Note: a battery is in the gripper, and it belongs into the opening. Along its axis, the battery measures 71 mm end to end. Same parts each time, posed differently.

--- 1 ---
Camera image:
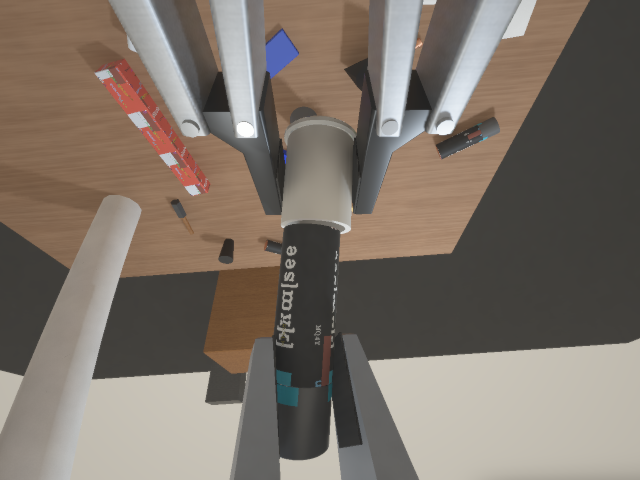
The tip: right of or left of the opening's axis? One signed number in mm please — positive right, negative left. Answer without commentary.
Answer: -1
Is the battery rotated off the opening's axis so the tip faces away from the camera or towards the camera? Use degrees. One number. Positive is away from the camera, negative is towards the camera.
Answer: 0
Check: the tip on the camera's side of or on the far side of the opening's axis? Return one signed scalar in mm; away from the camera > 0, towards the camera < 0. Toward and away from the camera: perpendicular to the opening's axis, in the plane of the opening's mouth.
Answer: -5
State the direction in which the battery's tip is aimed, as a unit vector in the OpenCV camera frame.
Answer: [0.07, -0.98, 0.20]

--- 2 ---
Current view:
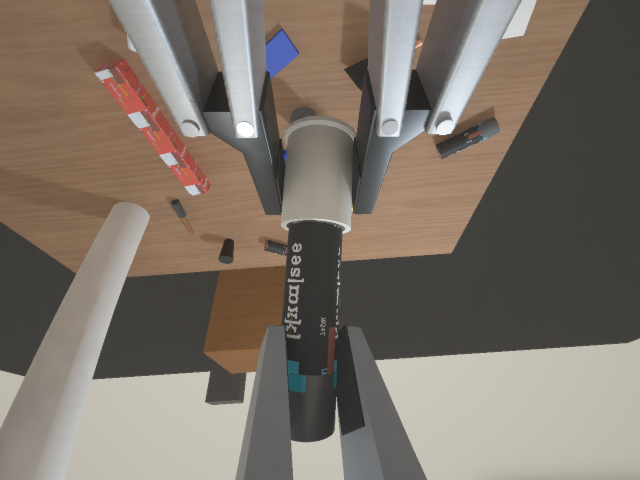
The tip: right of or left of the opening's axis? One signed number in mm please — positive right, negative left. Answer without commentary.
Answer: 0
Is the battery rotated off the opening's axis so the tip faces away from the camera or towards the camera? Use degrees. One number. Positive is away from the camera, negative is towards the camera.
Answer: 0
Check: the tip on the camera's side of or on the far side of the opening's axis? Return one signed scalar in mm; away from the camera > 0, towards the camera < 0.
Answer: 0
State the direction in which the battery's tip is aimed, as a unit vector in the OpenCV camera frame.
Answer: [0.05, -0.98, 0.19]

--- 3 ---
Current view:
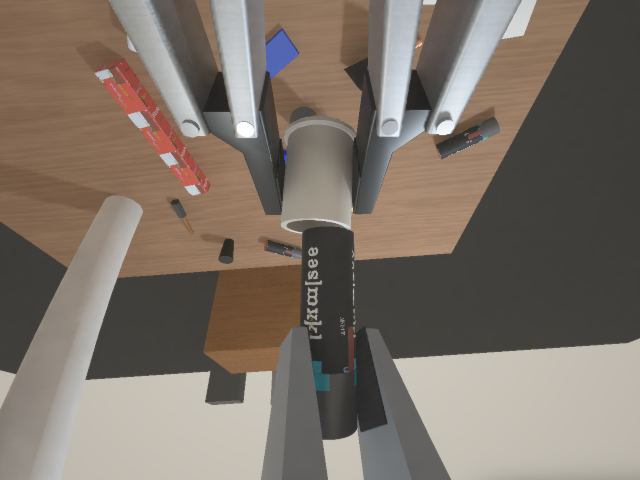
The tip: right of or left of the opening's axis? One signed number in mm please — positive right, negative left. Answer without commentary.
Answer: 5
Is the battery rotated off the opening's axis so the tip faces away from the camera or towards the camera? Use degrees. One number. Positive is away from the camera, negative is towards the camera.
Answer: 2
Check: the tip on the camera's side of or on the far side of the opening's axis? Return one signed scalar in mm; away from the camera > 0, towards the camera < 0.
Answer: 5
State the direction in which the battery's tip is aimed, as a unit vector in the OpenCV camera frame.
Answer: [0.01, -0.97, 0.23]

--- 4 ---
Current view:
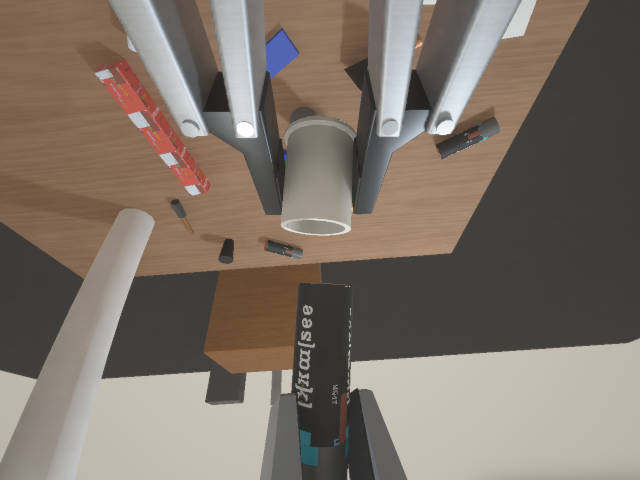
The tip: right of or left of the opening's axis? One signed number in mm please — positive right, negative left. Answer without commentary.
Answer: 5
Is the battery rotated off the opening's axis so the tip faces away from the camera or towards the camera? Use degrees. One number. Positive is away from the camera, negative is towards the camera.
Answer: 0
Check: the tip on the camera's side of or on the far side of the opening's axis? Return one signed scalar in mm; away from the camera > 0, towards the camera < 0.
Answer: 2
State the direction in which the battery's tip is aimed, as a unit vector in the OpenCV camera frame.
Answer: [0.05, -0.98, 0.19]

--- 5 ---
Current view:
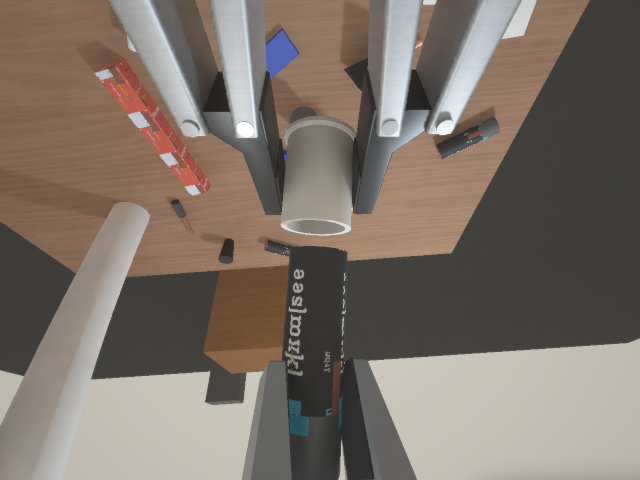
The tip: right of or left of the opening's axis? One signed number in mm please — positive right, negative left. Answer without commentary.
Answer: 2
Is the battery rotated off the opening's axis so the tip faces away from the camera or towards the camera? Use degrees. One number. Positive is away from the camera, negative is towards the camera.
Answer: 0
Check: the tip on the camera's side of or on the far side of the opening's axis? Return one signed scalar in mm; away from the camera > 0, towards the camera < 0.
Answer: -6
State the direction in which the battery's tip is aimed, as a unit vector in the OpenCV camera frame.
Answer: [0.05, -0.98, 0.19]
